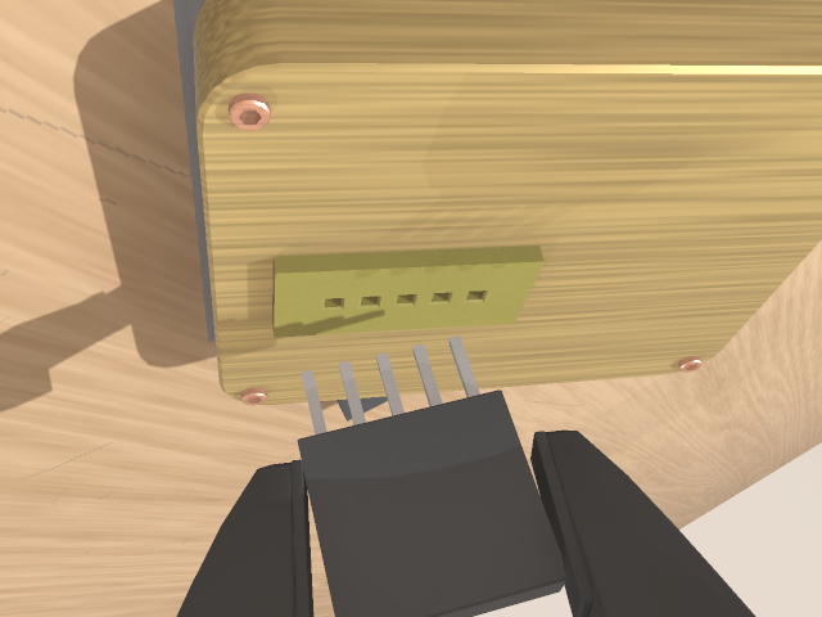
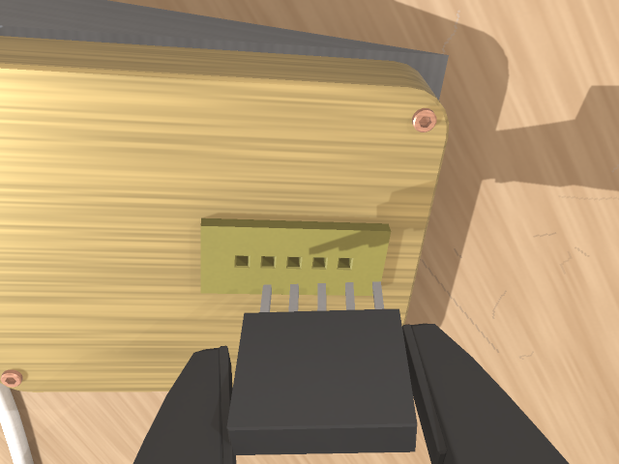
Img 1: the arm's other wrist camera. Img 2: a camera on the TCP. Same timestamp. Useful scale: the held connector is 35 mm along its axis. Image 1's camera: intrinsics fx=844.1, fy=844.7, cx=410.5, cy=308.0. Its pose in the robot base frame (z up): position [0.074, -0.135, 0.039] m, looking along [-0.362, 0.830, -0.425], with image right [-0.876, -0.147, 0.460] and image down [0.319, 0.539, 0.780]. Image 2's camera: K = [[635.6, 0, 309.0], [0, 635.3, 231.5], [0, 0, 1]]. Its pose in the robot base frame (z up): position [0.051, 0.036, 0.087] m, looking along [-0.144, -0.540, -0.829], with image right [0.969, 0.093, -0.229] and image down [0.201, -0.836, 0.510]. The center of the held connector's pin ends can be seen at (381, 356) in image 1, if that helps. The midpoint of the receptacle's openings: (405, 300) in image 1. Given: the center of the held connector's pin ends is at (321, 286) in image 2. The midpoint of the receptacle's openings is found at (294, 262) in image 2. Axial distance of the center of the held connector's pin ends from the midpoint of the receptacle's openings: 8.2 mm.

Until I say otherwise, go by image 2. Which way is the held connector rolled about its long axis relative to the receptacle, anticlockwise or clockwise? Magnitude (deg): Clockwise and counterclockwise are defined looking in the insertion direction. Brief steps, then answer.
Across its tip, its midline runs from (263, 288) to (380, 284)
Matched to the receptacle, that would run from (263, 281) to (380, 291)
So it's rolled about 8° anticlockwise
Answer: 8 degrees anticlockwise
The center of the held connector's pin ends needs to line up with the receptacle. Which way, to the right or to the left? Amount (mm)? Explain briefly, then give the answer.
Tip at (321, 286), receptacle at (294, 262)
Gap along the axis ≈ 8.2 mm
Pushed straight in, it lands at (317, 260)
Its miss has a component of 23.1 px to the right
Scale that way ≈ 5.08 px/mm
Offset = 23.1 / 5.08 = 4.5 mm
Answer: 4.5 mm left
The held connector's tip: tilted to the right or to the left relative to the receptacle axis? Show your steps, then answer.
Tip at (321, 286)
30 mm back along its center line: (322, 414)
If it were straight, that would be at (344, 412)
The difference has a component of 21.9 px to the left
At about 6.81 px/mm, that's 21.9 / 6.81 = 3.2 mm
Its rear end leans asin(3.2 / 30) = 6° that way, so its tip points to the right
Answer: right
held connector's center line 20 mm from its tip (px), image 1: (421, 495)
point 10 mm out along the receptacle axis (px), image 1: (417, 363)
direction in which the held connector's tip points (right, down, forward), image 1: [-0.26, -0.82, 0.51]
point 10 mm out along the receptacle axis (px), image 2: (298, 294)
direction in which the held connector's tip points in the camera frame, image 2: [0.01, -0.56, 0.83]
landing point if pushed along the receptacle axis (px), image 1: (373, 304)
